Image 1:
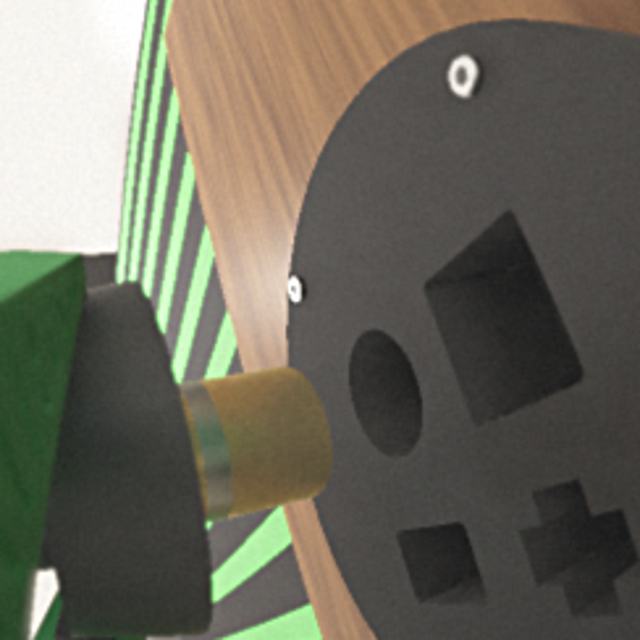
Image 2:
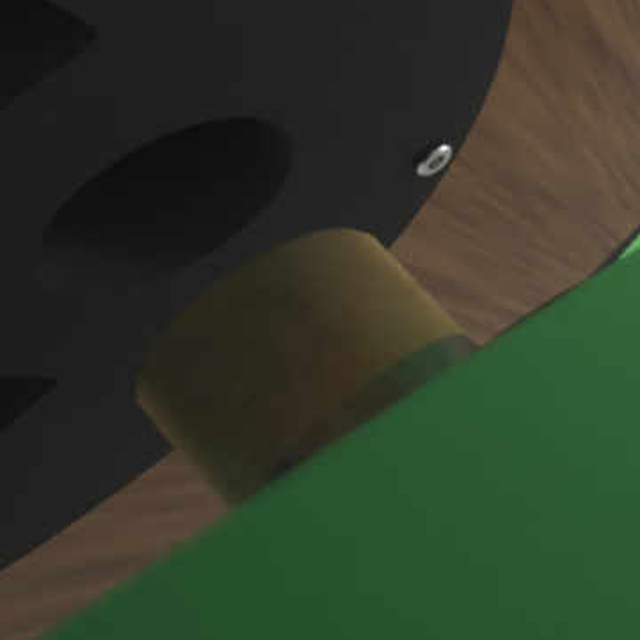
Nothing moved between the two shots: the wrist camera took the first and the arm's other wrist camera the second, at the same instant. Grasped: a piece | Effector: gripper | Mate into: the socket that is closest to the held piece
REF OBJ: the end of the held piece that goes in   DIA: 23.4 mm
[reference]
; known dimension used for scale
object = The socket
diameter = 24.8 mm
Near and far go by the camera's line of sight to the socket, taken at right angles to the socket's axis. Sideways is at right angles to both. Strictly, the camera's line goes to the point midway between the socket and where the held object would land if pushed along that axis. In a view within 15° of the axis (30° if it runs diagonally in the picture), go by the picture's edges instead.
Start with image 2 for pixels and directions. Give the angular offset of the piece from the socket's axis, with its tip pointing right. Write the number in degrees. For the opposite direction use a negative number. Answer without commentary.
1

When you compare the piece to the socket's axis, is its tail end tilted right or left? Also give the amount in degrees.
1° left

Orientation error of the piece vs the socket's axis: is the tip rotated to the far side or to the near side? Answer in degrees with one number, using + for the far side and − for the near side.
-1

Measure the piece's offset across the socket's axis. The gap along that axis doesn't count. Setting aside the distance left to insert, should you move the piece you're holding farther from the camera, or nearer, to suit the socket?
Farther

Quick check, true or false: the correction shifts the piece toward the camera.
False
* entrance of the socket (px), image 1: (382, 394)
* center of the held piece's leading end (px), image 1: (300, 431)
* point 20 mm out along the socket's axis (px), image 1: (282, 418)
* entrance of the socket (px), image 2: (177, 205)
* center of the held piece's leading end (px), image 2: (263, 312)
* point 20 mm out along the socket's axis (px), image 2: (294, 332)
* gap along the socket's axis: 17.4 mm
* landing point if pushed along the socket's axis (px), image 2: (160, 200)
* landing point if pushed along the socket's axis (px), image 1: (387, 408)

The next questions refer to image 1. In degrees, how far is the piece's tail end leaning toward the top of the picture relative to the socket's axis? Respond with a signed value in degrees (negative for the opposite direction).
0

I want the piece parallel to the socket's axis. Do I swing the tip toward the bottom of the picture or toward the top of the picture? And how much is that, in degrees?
0°
